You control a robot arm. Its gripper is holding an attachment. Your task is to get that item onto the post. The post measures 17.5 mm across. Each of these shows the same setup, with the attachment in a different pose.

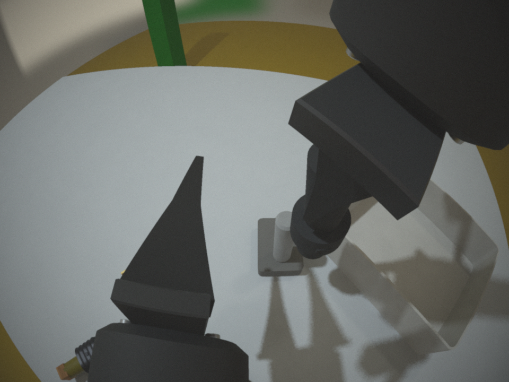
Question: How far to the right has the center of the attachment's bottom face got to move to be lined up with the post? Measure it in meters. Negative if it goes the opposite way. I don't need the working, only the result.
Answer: -0.0223
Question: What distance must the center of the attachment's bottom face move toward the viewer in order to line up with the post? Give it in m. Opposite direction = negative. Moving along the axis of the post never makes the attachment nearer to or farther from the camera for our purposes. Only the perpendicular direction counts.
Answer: -0.0162

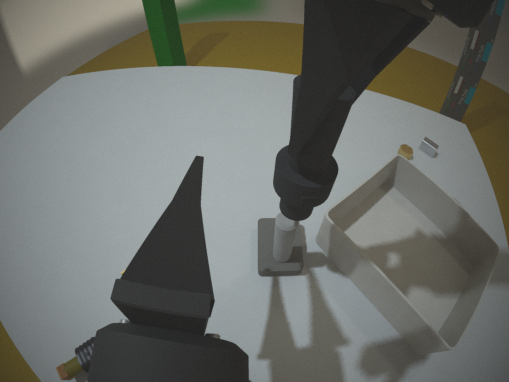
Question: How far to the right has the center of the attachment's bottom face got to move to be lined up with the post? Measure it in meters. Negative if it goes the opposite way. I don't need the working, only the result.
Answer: -0.0048
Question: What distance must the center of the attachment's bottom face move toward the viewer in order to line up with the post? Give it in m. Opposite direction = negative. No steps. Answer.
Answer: -0.0041

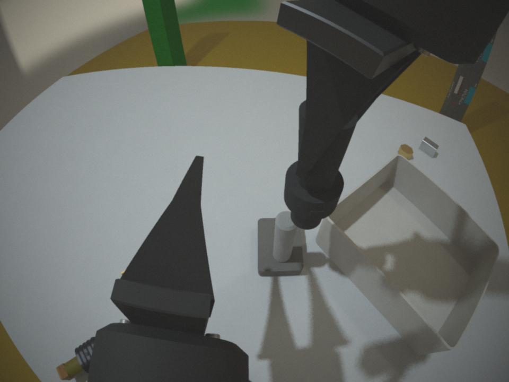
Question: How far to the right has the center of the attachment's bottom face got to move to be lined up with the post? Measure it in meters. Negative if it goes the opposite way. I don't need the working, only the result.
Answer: -0.0131
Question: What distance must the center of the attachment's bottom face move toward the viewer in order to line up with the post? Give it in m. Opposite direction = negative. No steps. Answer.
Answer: -0.0012

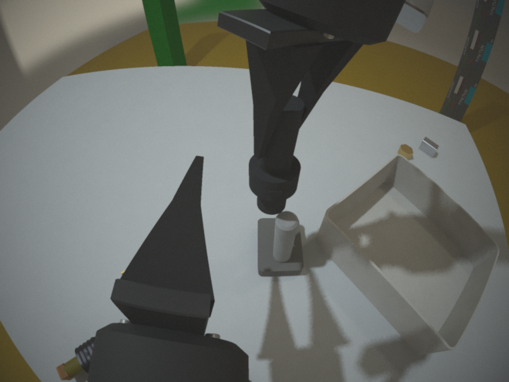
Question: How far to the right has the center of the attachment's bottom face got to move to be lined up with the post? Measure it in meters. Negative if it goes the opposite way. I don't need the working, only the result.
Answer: 0.0130
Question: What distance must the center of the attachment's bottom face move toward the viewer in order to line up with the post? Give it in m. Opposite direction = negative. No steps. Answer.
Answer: 0.0121

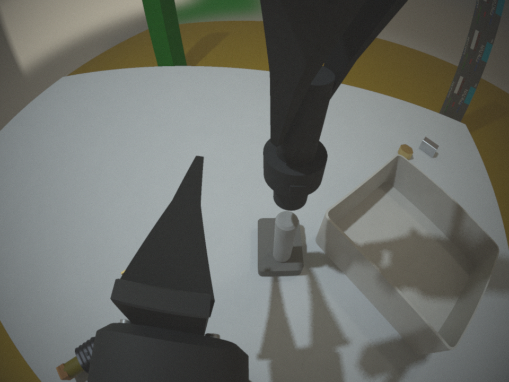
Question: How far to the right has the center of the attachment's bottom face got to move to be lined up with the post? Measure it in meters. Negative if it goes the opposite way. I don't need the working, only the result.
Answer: 0.0000
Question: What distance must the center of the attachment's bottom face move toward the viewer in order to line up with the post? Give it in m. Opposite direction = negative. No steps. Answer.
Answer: 0.0000

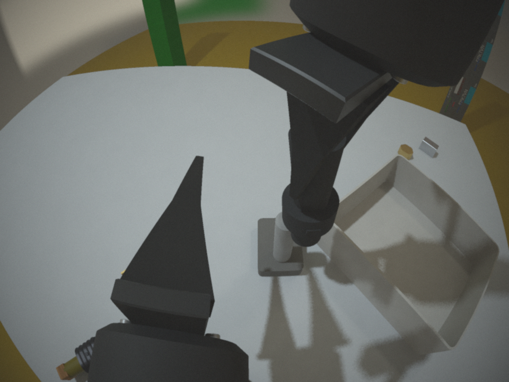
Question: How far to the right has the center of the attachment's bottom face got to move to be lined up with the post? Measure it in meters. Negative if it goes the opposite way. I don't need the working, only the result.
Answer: -0.0159
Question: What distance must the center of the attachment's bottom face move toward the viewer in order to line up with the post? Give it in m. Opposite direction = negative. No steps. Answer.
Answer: -0.0092

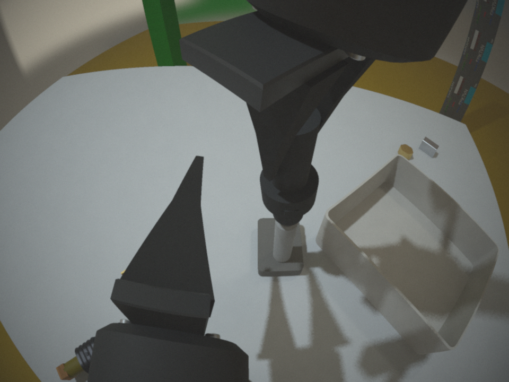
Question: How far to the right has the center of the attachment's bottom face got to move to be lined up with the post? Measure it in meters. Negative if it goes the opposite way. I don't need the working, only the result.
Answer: 0.0000
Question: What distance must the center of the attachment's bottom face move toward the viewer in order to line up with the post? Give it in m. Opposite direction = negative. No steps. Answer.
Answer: 0.0001

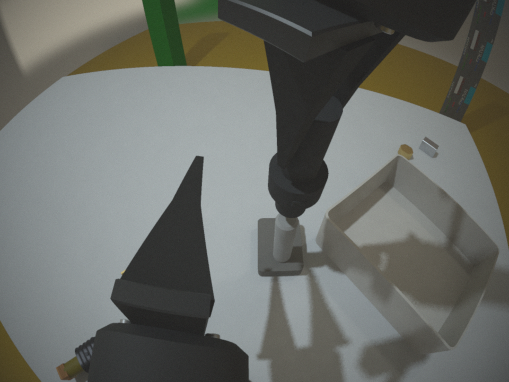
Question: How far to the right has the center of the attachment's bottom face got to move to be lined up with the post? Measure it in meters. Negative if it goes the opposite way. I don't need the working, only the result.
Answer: -0.0011
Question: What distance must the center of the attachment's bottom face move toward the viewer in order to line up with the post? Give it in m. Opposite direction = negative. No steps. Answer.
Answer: 0.0032
